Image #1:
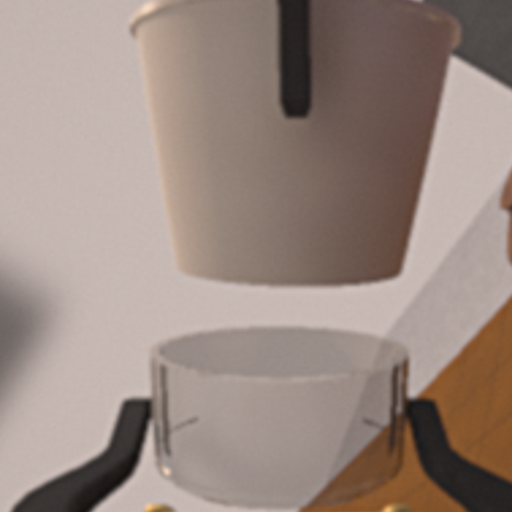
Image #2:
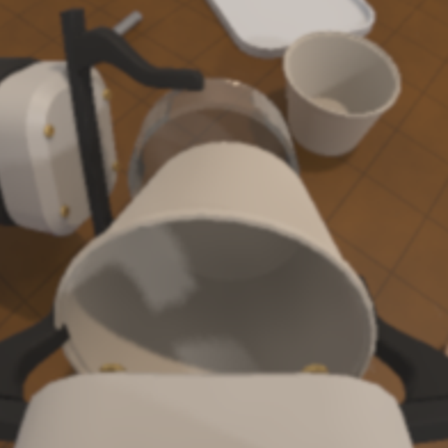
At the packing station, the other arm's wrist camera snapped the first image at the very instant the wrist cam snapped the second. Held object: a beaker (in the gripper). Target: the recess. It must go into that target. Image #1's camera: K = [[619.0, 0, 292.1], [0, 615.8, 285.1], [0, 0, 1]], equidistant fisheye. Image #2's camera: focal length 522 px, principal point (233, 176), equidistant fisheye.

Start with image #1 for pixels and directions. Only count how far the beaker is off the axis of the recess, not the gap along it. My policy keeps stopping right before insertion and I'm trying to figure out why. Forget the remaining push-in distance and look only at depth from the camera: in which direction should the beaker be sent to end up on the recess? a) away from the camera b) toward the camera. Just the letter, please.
b
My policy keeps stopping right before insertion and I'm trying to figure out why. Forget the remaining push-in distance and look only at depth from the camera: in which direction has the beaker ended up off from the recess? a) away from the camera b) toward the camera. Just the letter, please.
a
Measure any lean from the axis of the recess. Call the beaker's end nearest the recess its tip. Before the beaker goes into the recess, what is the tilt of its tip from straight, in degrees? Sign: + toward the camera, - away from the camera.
-5°
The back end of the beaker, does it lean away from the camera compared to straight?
No
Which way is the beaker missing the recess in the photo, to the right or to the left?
It's missing it to the right.
